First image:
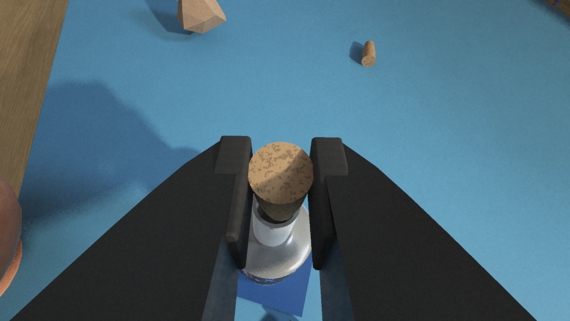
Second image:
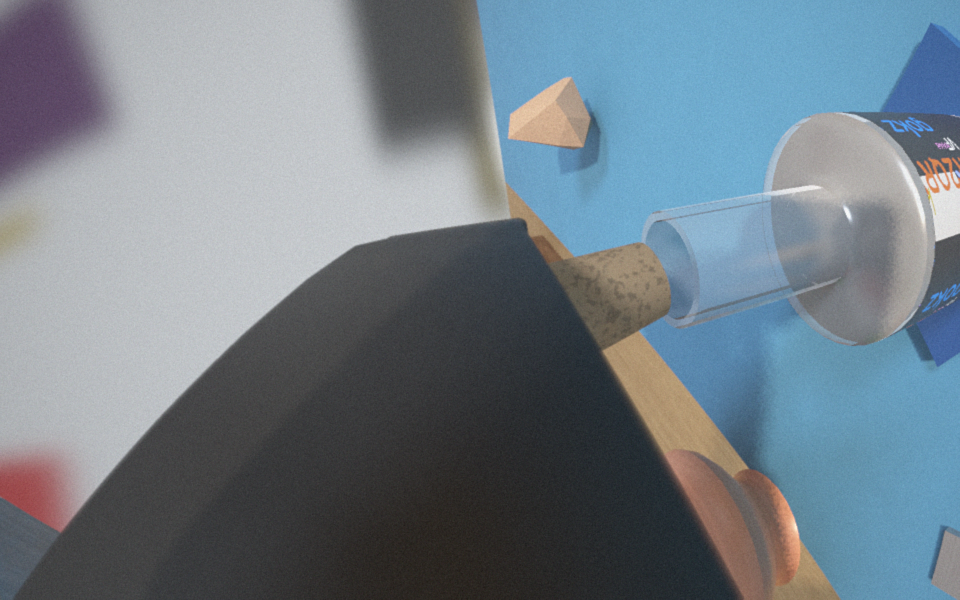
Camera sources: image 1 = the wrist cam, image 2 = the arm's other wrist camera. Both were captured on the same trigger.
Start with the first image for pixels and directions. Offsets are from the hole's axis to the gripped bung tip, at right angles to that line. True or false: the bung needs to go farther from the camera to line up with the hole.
True
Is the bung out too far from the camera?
No
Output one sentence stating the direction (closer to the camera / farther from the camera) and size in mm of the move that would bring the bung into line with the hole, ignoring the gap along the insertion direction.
Move it 1.9 mm farther from the camera.
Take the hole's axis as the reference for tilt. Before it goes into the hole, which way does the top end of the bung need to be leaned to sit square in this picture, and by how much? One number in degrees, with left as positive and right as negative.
-3°
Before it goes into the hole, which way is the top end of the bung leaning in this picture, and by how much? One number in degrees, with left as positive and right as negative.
3°
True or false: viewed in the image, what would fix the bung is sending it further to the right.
False
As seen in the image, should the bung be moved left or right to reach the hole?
Left
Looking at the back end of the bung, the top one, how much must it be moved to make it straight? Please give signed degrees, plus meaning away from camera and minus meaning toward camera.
+7°
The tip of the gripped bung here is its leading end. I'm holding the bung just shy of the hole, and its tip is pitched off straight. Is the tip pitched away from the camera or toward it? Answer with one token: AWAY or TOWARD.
AWAY
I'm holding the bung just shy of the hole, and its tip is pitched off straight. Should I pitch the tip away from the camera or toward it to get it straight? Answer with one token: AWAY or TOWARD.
TOWARD
